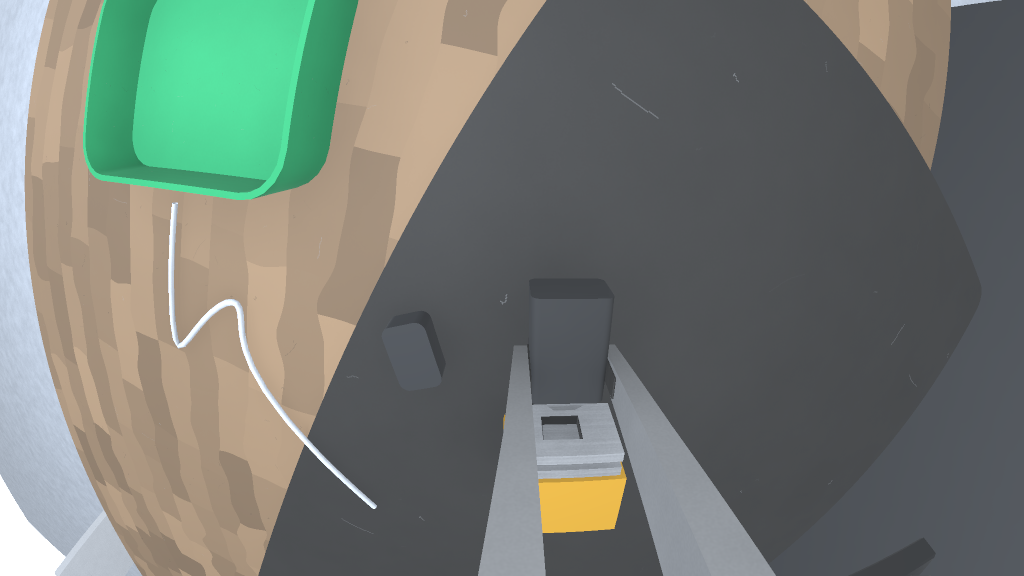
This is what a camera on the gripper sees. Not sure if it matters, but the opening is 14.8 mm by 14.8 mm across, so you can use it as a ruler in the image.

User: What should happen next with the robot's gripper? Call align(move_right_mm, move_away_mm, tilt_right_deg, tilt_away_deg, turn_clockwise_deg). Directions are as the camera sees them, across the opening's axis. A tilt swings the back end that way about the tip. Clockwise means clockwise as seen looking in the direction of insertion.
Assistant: align(0.0, 0.0, 0, 0, 0)
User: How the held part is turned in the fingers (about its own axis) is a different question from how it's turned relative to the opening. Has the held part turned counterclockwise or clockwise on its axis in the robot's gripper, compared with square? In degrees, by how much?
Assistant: 0°
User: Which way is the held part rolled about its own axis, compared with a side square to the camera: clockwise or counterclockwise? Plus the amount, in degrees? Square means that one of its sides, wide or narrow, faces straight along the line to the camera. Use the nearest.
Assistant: 8° counterclockwise
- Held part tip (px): (563, 404)
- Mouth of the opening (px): (561, 427)
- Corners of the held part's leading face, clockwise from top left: (552, 398), (571, 398), (574, 410), (553, 410)
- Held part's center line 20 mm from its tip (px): (566, 358)
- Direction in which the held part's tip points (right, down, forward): [0.00, 0.94, 0.33]
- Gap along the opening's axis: 11.3 mm
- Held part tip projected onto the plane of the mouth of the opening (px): (561, 427)
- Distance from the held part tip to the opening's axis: 0.0 mm
